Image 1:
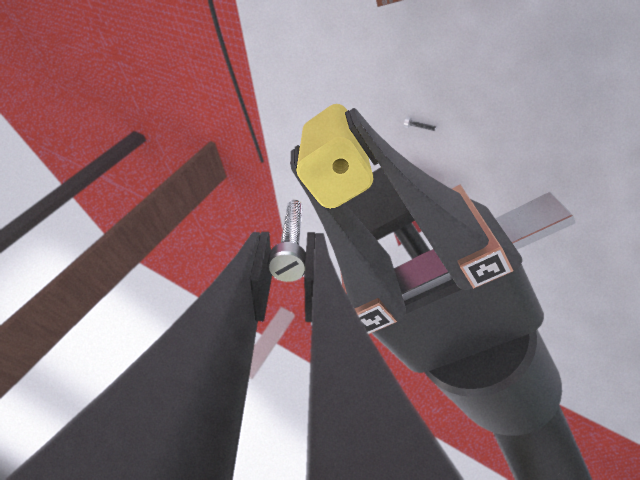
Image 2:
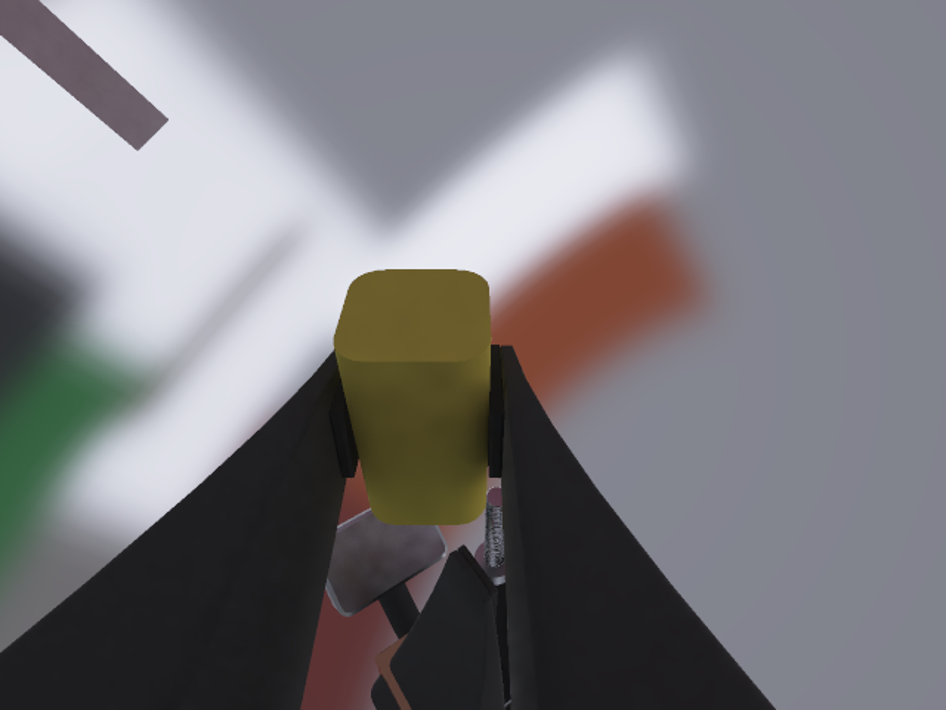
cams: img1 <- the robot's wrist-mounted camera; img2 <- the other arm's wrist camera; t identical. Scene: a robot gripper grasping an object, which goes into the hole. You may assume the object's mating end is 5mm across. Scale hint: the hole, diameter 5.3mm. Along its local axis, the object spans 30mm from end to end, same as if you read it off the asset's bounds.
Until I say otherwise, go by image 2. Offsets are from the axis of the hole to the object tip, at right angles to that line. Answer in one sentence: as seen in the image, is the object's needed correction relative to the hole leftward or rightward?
Its needed correction is leftward.

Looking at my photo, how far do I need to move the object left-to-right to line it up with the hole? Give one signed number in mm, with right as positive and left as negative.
-16.4 mm

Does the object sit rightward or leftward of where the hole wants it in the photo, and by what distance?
Rightward, 16.4 mm
